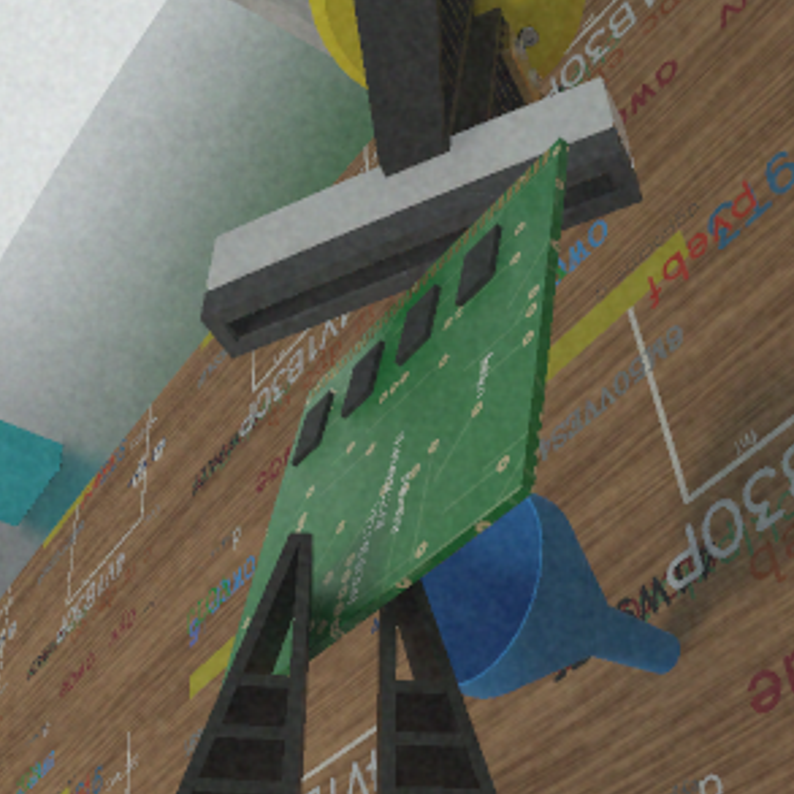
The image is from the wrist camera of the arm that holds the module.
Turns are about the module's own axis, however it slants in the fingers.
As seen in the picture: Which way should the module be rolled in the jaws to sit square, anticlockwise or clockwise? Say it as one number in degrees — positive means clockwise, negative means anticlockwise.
-32
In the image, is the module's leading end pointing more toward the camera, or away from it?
away
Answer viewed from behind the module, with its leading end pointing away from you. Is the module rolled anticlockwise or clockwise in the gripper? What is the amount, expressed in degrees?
clockwise, 32 deg
